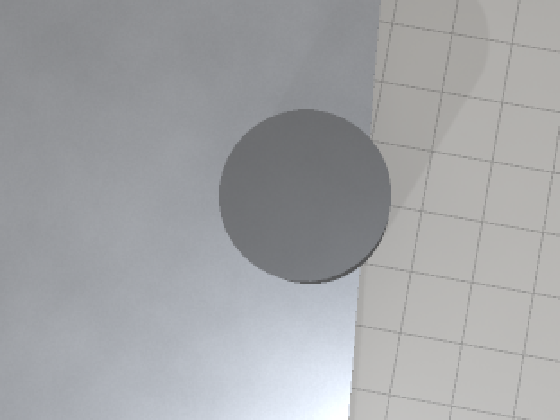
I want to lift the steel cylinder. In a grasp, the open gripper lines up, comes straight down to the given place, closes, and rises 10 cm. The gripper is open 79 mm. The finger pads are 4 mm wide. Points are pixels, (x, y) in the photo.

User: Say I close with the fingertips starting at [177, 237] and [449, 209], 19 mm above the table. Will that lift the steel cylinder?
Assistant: Yes
